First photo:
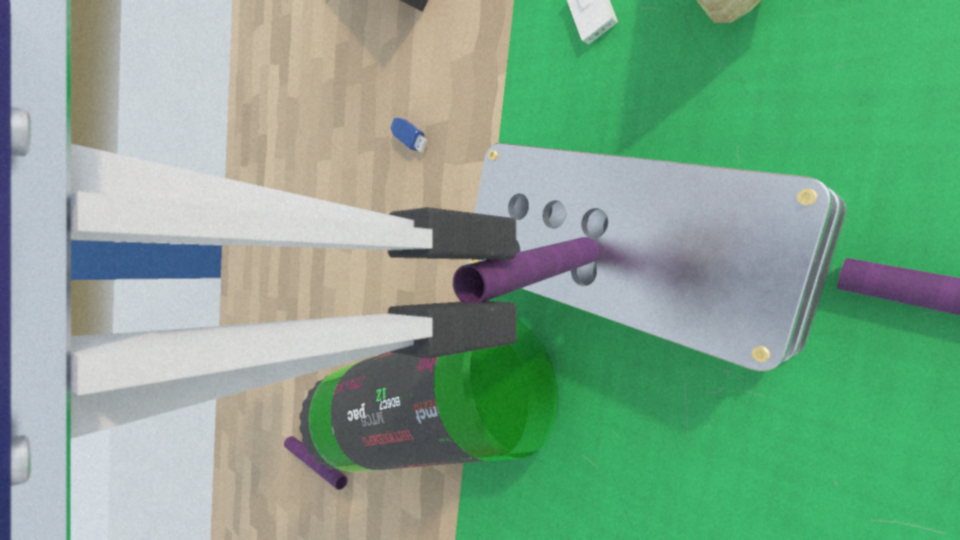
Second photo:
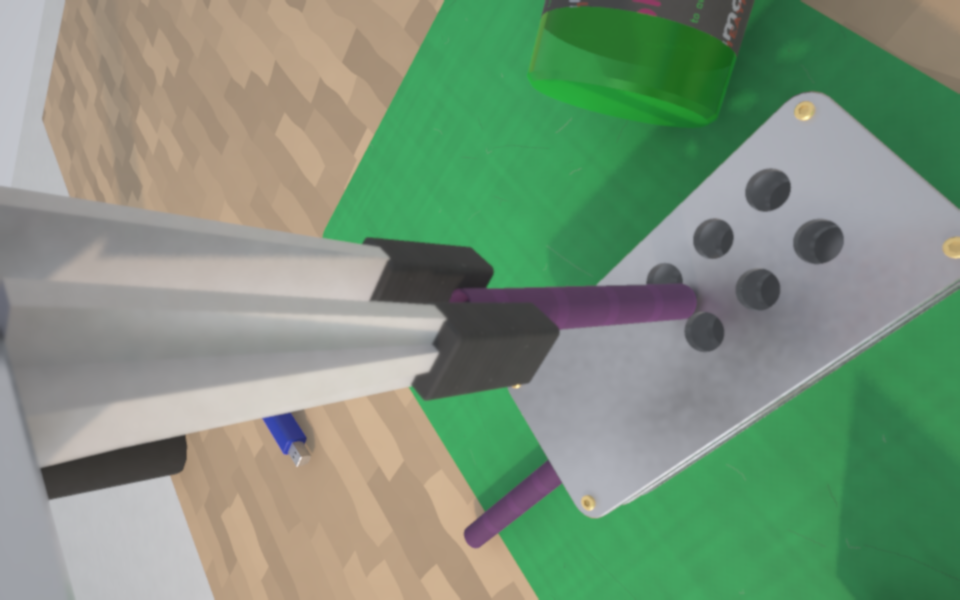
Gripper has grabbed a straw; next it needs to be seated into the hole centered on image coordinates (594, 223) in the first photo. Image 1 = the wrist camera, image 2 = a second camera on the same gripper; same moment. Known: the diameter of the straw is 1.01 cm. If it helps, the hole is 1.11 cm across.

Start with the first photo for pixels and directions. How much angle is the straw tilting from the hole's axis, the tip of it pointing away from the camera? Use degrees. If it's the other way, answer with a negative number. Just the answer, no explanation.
9.6

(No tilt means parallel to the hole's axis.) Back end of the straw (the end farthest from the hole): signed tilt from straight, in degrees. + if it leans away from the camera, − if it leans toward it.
-9.6°

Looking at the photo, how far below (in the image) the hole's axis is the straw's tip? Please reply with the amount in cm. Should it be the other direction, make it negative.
1.02

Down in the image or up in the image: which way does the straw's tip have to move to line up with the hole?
up

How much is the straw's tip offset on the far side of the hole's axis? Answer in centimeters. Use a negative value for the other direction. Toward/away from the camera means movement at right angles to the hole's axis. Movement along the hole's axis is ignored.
0.18

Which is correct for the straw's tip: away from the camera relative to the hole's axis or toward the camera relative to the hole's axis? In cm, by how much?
0.18 cm away

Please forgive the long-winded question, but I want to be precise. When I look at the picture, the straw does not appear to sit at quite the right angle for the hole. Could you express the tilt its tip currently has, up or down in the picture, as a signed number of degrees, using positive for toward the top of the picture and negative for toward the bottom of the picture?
+7.1°

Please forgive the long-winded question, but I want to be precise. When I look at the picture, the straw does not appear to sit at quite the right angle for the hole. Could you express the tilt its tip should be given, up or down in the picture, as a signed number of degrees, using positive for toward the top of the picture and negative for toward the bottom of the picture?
-7.1°
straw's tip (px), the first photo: (585, 250)
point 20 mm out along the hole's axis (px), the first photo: (564, 219)
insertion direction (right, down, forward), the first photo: [0.67, 0.00, 0.74]
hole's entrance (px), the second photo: (703, 332)
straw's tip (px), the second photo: (680, 301)
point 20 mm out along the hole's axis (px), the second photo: (672, 334)
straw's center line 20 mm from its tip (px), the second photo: (633, 304)
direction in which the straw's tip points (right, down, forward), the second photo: [0.81, -0.03, 0.59]
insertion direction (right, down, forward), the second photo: [0.67, 0.00, 0.74]
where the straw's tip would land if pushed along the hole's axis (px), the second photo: (682, 301)
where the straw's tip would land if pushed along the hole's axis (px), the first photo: (586, 250)

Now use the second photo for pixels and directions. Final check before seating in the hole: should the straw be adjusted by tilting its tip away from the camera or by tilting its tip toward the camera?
It should be adjusted by tilting its tip 11.9° away from the camera.

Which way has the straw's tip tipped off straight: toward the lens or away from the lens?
Toward the lens, by 11.9°.
